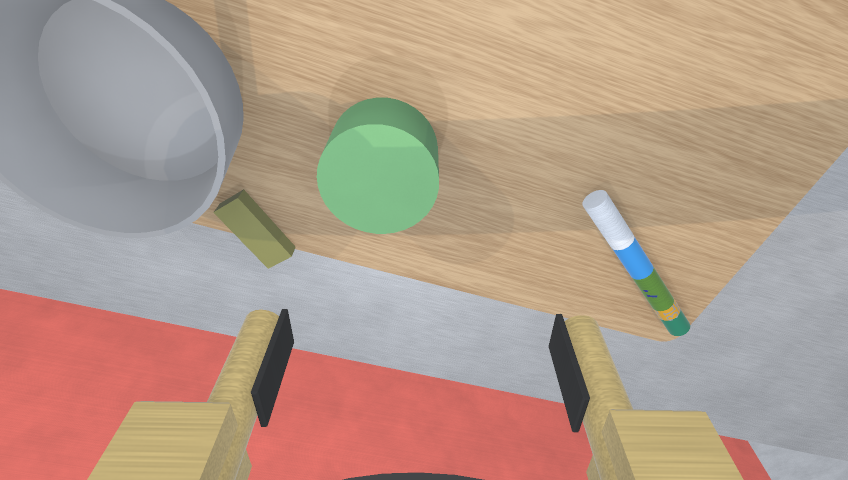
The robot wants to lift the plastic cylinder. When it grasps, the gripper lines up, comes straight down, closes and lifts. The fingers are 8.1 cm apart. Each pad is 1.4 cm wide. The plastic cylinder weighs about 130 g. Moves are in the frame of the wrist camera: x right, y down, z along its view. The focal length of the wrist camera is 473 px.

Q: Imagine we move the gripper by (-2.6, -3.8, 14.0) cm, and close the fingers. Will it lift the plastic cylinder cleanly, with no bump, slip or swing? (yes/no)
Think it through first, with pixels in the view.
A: Open fingertips: (314, 221) and (447, 224)
Their height above the table: 2.5 cm
Way in: clear.
The fingers overlap it by 1.7 cm from their tips.
They meet a corner or a slope.
That's too steep for friction to hold.
Answer: no

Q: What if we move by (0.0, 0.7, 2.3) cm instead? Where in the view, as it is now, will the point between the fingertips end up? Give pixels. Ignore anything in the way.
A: (422, 334)

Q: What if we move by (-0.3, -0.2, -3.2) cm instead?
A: (408, 344)

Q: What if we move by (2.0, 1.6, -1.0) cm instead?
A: (488, 387)

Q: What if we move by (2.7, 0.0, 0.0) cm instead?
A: (509, 327)
